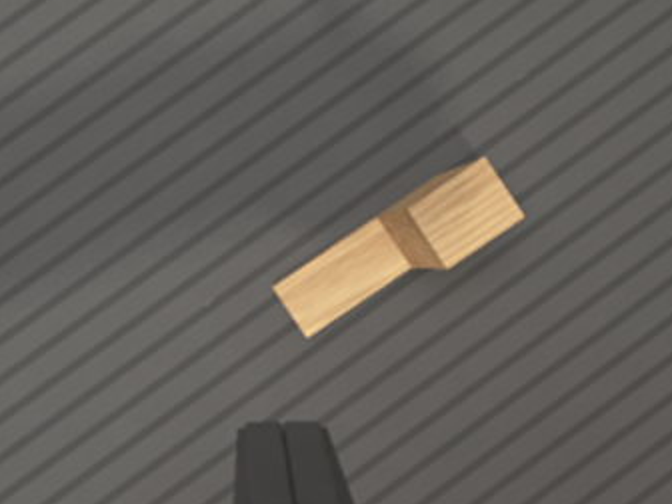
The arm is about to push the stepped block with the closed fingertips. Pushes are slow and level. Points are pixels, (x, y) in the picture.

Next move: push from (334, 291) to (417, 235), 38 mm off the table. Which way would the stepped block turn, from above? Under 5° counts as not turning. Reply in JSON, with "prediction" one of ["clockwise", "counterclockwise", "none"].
{"prediction": "none"}
